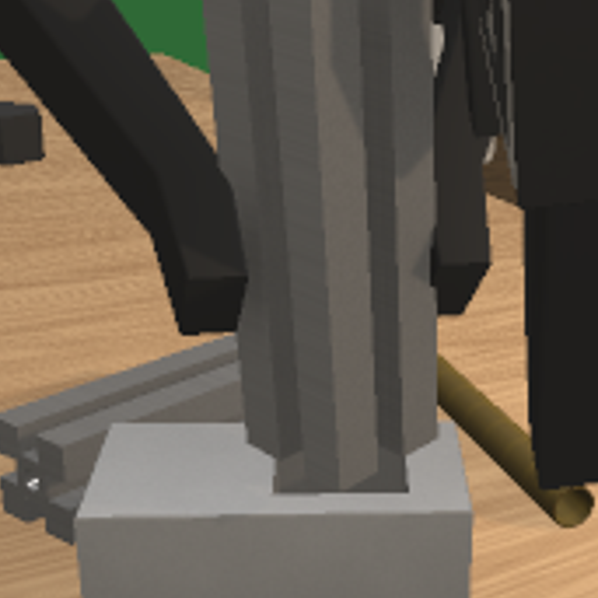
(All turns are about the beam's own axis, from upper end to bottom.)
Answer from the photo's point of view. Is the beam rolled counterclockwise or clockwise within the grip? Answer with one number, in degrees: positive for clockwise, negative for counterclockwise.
-29.4
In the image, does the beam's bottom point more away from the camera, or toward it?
away
